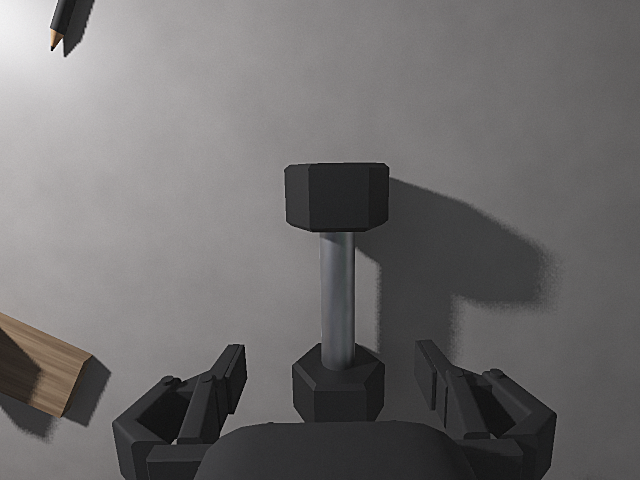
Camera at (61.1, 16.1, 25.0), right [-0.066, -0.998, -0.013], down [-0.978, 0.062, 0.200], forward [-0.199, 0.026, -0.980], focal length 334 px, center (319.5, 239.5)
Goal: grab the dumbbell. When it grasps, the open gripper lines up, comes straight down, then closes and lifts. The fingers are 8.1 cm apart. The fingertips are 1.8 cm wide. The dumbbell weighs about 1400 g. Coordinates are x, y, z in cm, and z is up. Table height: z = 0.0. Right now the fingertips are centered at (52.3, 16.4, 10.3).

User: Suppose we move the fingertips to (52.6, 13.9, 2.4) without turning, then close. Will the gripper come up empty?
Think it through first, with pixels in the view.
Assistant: Open fingertips: (305, 293) and (419, 290)
Their height above the table: 2.4 cm
Way in: clear.
The fingers overlap it by 1.7 cm from their tips.
Width at the pads: 2.3 cm
Once gripped, the pads press on it head-on.
Weight: about 1400 g
Center of mass: (337, 296), 0.0 cm horizontally from the middle of where it's gripped
The pads can hold that.
Answer: No

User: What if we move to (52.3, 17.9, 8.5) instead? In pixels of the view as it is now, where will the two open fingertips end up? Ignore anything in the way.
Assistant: (224, 344) and (375, 340)

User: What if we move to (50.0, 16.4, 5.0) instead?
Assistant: (268, 346) and (392, 344)

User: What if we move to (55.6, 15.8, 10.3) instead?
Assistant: (250, 296) and (425, 291)

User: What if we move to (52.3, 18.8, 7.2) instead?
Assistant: (216, 333) and (356, 329)

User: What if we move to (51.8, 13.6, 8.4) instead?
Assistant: (305, 346) and (456, 343)

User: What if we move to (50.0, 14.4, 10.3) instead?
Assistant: (289, 400) and (454, 396)

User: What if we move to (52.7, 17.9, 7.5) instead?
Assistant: (230, 327) and (373, 324)

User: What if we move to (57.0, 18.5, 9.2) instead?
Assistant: (196, 264) and (362, 260)
